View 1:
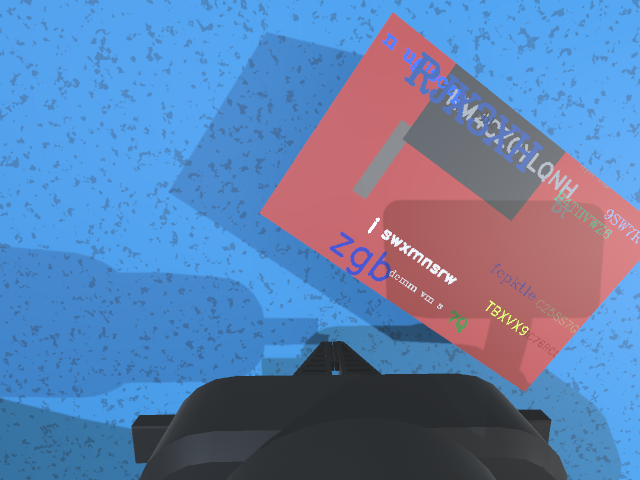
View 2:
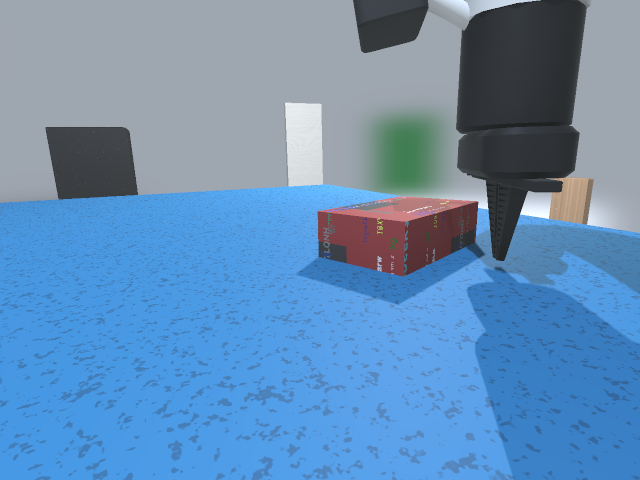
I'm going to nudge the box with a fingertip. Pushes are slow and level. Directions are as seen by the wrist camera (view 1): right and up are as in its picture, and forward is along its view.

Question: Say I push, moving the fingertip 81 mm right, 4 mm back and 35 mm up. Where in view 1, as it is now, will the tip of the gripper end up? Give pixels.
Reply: [494, 279]

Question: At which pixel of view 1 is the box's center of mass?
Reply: [444, 217]

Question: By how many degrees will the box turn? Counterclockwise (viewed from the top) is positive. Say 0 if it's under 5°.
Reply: 29
